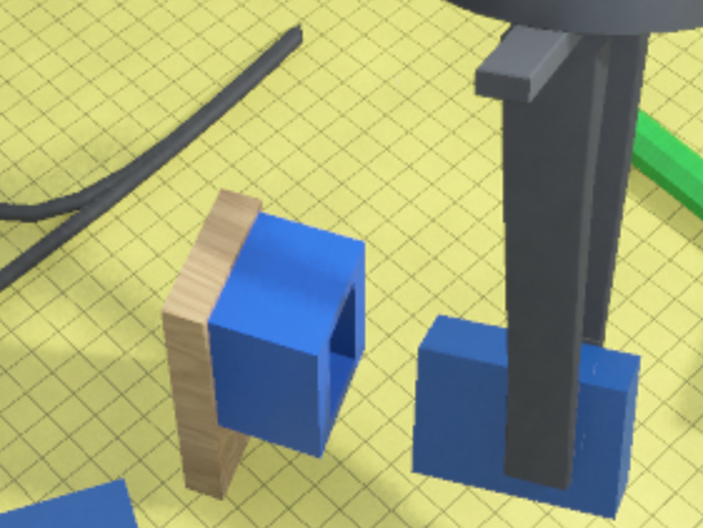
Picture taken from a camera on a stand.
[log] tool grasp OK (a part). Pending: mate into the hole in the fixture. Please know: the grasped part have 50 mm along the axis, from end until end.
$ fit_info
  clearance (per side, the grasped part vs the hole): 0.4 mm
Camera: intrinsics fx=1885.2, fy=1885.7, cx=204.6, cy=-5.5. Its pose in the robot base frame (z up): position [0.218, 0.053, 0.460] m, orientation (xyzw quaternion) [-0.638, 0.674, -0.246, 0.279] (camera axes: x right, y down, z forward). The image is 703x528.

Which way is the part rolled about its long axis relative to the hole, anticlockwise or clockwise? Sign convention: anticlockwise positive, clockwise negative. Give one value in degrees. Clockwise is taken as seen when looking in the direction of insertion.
-26
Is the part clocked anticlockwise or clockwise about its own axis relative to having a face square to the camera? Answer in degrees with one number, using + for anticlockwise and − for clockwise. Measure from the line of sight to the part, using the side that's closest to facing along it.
32
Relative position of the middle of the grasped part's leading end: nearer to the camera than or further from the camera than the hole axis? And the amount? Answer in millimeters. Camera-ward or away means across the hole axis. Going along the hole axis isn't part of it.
Hard to tell from this view: probably between 2 mm nearer and 13 mm further. I'd look again from closer, or from another side.
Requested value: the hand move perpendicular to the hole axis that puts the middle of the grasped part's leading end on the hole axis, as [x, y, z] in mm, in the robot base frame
[0.2, -0.1, 7.3]
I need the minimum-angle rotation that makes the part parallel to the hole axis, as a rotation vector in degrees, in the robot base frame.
[6, -2, -2]
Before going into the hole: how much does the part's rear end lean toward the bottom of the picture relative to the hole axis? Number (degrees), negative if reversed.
-5
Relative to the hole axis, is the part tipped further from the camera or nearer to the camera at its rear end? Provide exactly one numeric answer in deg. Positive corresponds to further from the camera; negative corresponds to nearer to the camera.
-4
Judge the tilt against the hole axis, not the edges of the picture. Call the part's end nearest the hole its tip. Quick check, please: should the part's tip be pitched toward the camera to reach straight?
Yes
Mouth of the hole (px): (342, 350)
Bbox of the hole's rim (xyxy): [328, 279, 355, 419]
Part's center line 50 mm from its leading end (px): (627, 437)
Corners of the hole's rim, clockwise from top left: (354, 279), (355, 359), (330, 419), (328, 341)
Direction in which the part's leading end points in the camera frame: [-0.92, -0.14, 0.36]
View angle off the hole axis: 79 degrees
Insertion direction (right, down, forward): [-0.92, -0.23, 0.30]
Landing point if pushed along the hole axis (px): (342, 367)
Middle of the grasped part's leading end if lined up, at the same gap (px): (425, 376)
